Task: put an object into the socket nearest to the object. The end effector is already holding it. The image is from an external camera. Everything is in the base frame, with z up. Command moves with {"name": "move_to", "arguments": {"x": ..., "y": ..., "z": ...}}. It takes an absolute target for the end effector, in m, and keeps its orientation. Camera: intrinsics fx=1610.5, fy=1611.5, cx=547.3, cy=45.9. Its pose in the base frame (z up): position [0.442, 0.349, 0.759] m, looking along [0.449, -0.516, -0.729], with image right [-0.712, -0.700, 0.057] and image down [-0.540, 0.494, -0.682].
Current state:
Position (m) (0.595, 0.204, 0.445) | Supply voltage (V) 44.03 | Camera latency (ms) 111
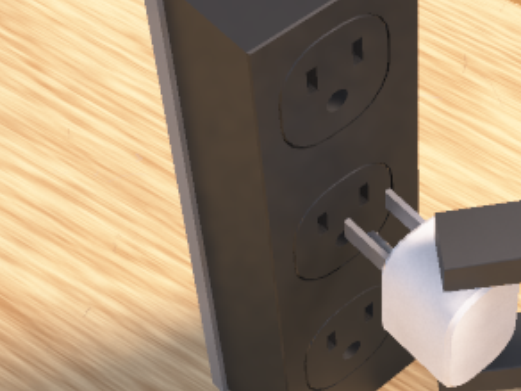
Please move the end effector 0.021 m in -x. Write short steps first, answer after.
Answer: Now at (0.595, 0.204, 0.445)
Move by (-0.021, 0.000, 0.000)
x: 0.595 - 0.021 = 0.574
y: 0.204 + 0.000 = 0.204
z: 0.445 + 0.000 = 0.445
Answer: {"name": "move_to", "arguments": {"x": 0.574, "y": 0.204, "z": 0.445}}

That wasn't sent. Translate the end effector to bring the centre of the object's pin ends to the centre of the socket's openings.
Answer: {"name": "move_to", "arguments": {"x": 0.598, "y": 0.208, "z": 0.446}}
